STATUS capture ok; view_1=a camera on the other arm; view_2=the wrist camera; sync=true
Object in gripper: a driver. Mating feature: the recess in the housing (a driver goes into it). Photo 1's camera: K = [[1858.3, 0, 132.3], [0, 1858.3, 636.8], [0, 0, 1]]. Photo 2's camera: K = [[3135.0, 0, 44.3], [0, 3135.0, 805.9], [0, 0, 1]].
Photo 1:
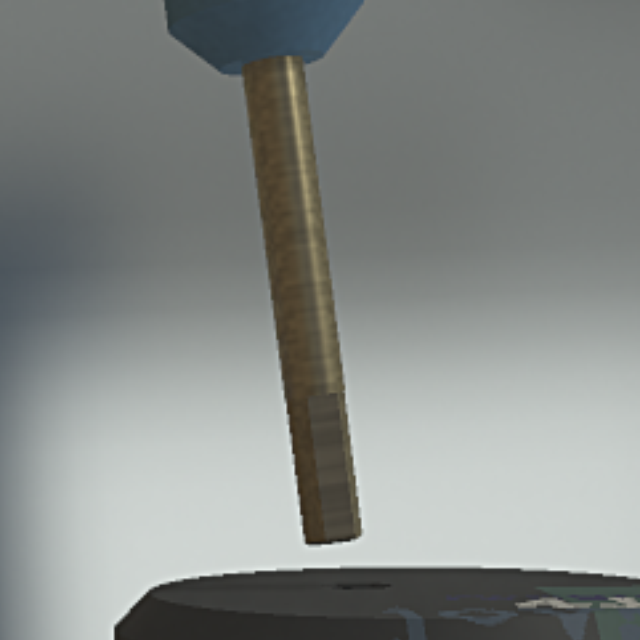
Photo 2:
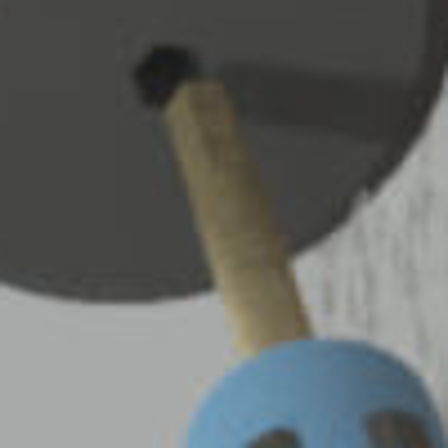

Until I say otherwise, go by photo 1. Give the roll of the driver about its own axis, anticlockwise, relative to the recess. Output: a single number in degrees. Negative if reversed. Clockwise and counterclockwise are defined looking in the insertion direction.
9
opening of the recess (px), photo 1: [357, 585]
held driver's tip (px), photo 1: [333, 541]
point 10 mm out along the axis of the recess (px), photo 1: [358, 438]
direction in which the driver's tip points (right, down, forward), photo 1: [0.14, 0.98, 0.11]
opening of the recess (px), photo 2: [170, 79]
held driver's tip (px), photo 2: [199, 108]
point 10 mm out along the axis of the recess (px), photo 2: [175, 159]
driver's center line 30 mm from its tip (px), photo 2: [292, 392]
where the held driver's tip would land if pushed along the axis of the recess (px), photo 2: [197, 84]
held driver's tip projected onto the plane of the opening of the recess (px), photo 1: [333, 585]
